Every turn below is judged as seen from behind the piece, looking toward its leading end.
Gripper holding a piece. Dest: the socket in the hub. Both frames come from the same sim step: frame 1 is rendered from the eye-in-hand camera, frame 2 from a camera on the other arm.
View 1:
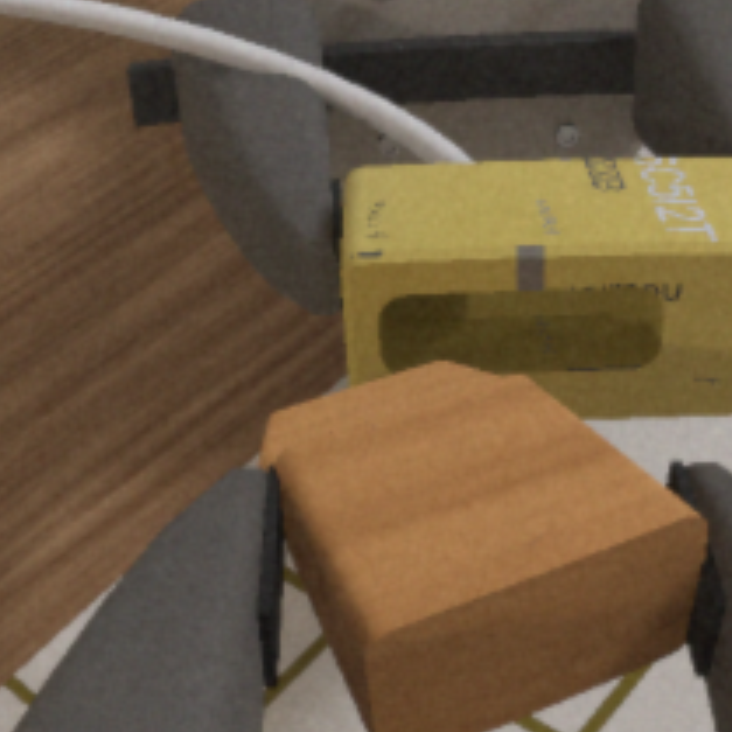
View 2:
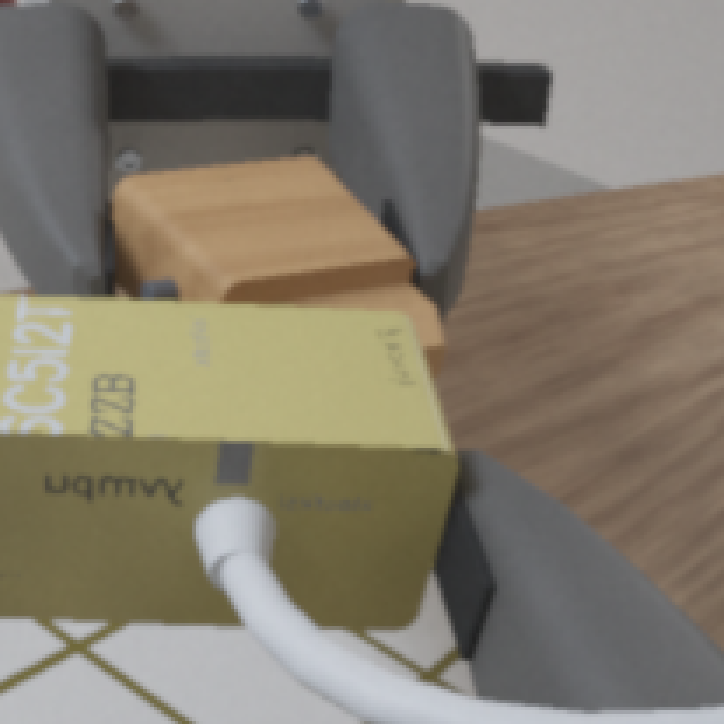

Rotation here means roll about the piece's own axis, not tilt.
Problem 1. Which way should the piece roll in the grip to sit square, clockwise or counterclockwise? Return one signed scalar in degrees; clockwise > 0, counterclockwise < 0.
5.1
